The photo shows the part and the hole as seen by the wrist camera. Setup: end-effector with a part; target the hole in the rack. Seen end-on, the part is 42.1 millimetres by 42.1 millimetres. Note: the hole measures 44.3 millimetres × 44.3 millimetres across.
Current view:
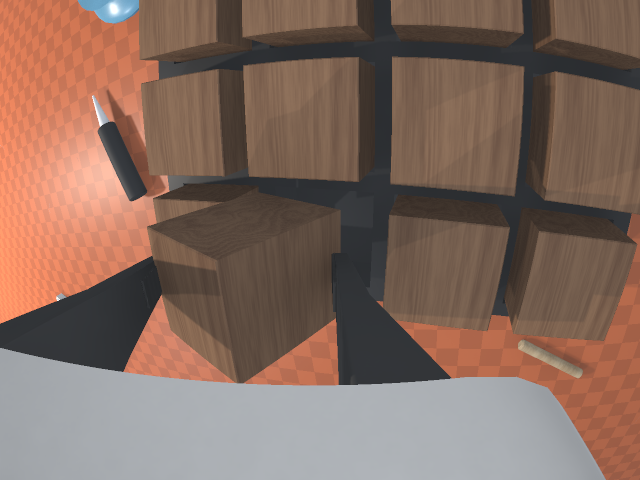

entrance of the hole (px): [323, 237]
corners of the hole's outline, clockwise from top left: [275, 186], [373, 192], [369, 287], [280, 275]
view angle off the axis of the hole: 28 degrees
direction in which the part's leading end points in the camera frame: [0.65, -0.31, 0.70]
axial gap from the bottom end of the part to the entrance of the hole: 22.0 mm
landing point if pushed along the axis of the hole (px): [315, 232]
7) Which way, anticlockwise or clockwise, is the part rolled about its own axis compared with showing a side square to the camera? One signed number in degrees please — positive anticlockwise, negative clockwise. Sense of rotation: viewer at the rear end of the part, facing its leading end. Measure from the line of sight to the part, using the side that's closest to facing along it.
-33
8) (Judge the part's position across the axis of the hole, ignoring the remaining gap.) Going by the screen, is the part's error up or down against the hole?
The error is up on the screen.
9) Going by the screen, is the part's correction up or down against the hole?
The correction is down on the screen.
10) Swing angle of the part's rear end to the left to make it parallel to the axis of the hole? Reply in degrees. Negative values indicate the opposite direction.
-22
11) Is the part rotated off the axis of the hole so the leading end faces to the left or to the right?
right
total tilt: 22 degrees
